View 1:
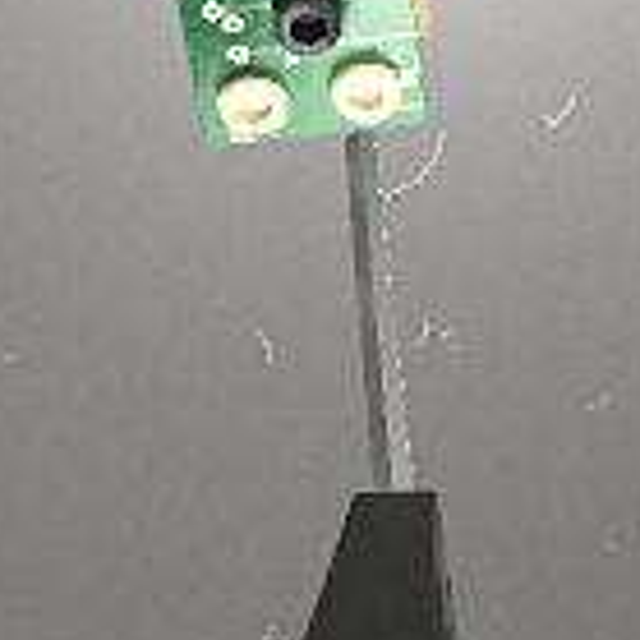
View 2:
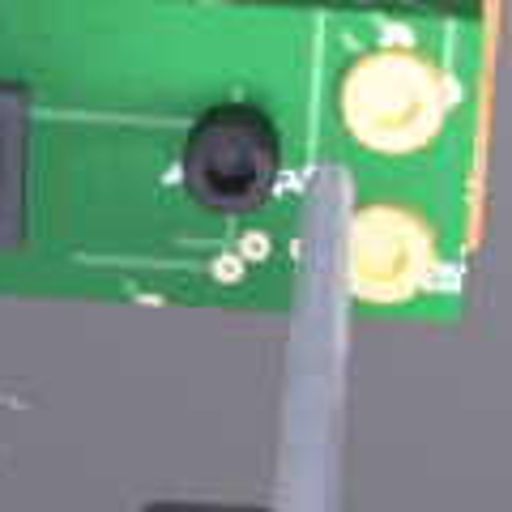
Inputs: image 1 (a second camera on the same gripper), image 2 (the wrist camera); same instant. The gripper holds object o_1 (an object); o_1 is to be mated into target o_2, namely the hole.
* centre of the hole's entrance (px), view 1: (308, 29)
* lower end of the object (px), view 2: (328, 181)
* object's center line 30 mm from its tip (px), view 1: (384, 393)

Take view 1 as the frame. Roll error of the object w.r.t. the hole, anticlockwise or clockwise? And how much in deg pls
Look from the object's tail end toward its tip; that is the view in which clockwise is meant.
0 degrees

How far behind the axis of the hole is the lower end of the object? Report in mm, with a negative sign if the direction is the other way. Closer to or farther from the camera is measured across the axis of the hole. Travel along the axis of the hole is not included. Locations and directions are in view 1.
6.0

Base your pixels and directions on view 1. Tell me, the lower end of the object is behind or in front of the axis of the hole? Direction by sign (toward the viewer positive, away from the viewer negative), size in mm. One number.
-6.0
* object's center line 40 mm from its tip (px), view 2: (307, 505)
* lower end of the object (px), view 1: (360, 141)
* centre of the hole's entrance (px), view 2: (230, 173)
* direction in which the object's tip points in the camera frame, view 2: [-0.02, -0.34, 0.94]
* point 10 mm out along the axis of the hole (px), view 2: (220, 235)
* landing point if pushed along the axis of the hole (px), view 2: (332, 128)
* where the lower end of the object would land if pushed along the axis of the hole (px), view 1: (355, 81)
